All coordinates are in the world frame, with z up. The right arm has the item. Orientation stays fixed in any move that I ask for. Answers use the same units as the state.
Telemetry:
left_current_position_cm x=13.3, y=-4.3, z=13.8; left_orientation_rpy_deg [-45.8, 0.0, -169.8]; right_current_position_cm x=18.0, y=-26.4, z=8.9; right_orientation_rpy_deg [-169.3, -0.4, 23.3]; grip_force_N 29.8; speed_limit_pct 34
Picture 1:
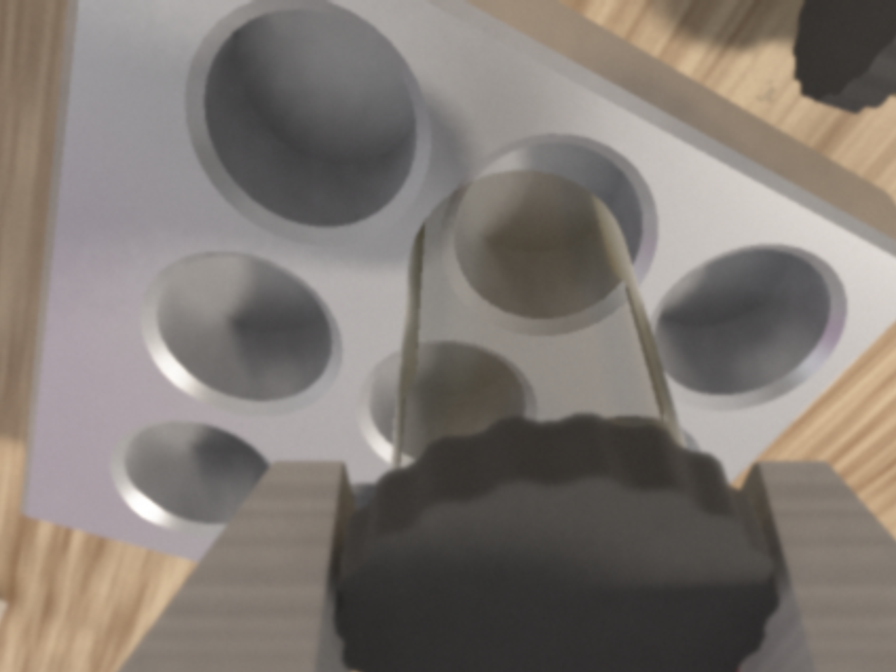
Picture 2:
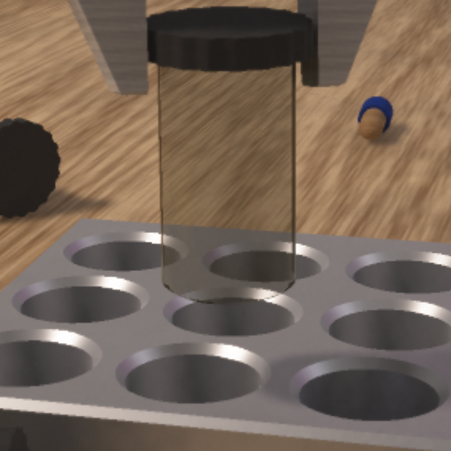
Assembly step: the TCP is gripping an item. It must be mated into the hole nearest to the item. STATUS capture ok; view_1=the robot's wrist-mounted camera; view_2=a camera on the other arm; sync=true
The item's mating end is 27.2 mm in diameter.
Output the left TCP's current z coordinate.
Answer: 13.8 cm

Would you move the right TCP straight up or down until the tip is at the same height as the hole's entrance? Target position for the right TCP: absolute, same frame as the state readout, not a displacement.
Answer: x=18.0, y=-26.4, z=6.7

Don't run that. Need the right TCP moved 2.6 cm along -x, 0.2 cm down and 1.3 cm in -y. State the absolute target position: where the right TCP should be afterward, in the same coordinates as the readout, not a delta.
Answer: x=15.4, y=-27.7, z=8.7
